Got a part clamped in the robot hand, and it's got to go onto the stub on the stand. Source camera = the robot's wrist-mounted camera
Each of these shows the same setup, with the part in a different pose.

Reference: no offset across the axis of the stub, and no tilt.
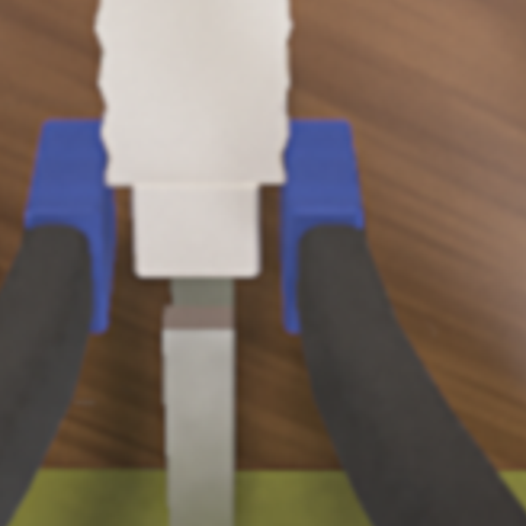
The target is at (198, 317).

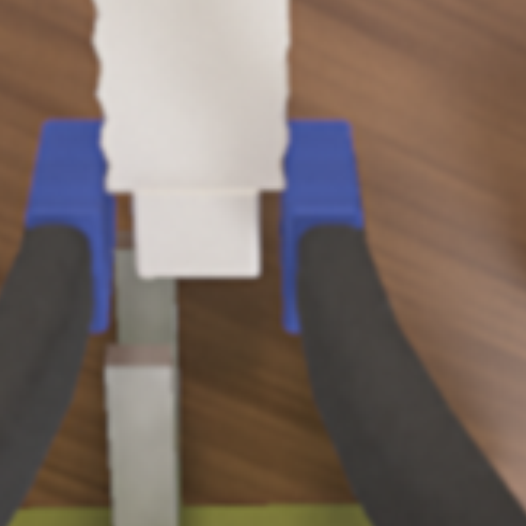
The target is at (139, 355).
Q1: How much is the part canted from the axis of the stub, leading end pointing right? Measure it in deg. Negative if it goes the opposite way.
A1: 1

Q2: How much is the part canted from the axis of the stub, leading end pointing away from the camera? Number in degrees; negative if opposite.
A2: 6

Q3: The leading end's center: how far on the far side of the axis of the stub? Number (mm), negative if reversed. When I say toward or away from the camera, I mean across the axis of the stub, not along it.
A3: -5
